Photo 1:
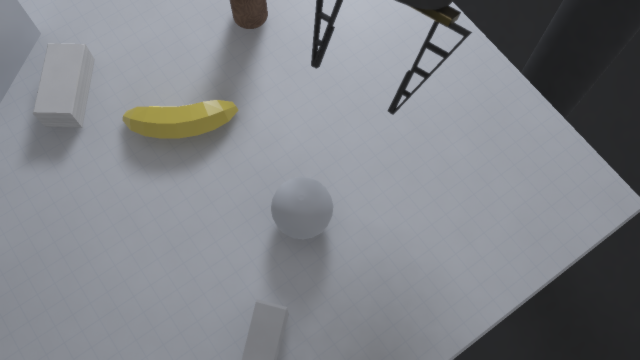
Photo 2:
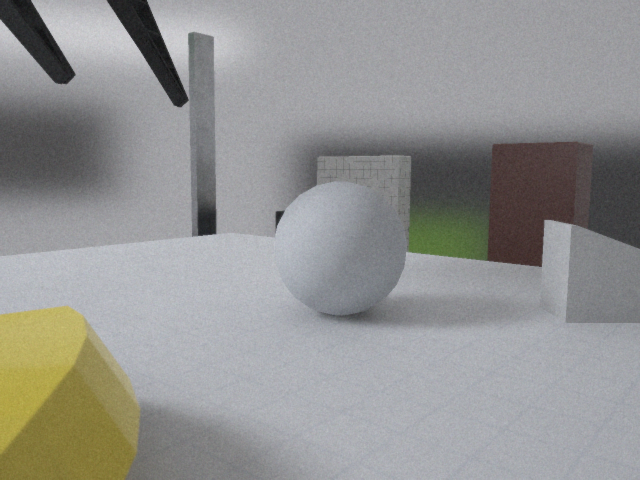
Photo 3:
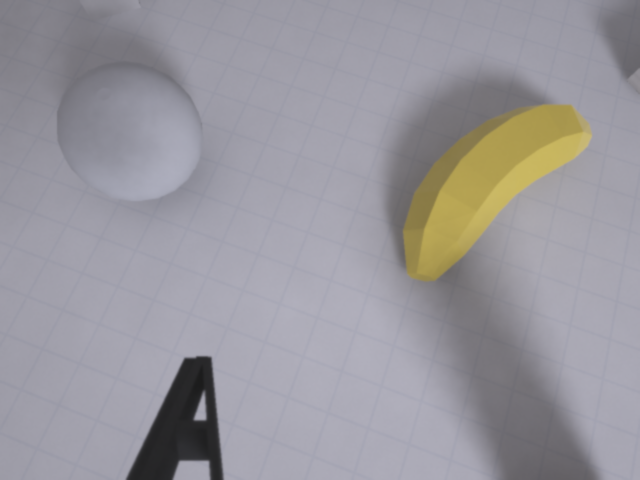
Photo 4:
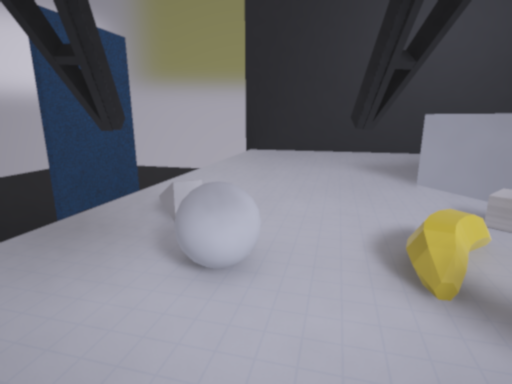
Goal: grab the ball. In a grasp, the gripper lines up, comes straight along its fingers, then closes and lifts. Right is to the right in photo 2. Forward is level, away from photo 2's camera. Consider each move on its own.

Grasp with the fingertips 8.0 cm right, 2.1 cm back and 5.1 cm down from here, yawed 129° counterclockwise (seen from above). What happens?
It's held firmly, and lifts cleanly.

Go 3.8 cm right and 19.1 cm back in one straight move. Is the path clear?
Yes.

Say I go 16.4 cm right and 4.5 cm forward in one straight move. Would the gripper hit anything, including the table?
No
